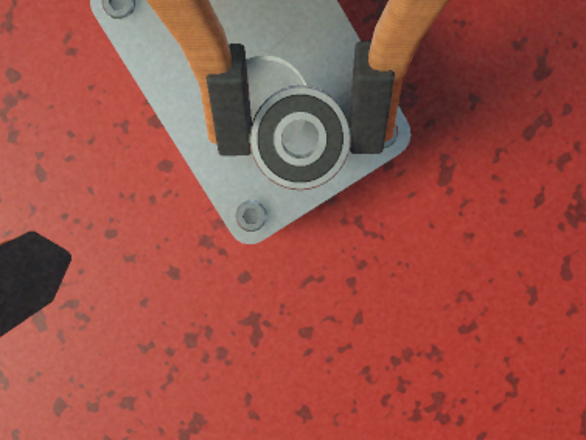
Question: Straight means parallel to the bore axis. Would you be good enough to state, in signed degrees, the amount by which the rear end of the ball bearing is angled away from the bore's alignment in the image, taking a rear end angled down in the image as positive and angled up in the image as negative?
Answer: +7°
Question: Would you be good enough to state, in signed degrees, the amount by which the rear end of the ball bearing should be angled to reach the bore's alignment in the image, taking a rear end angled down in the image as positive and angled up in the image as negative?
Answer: -7°
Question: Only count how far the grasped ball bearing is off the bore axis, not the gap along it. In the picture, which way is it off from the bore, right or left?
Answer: right
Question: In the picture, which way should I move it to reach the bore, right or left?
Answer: left
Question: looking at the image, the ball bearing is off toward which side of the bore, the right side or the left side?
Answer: the right side
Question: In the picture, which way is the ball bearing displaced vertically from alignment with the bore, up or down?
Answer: Down
